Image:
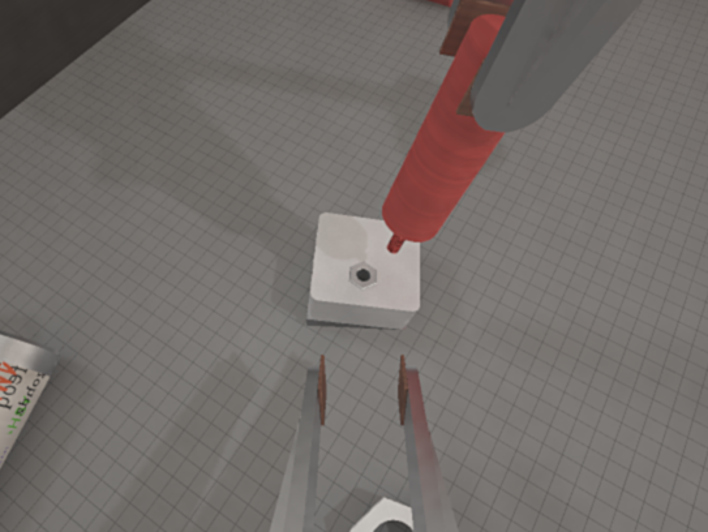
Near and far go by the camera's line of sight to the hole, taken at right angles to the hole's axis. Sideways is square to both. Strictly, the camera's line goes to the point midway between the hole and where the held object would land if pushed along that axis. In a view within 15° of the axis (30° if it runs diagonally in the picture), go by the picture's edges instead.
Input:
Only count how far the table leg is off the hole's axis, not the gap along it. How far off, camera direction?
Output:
6.7 mm too far from the camera.
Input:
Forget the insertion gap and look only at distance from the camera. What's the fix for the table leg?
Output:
Move it toward the camera.
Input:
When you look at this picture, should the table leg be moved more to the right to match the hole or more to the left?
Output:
left
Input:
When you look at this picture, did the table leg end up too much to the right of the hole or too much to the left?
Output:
right
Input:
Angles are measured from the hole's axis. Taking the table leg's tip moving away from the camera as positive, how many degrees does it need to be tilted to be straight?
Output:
5°
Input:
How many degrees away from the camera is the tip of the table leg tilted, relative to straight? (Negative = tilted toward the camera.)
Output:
-5°
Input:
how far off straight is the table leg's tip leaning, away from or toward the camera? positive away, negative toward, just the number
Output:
-5°
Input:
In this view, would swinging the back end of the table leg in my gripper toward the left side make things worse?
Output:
No
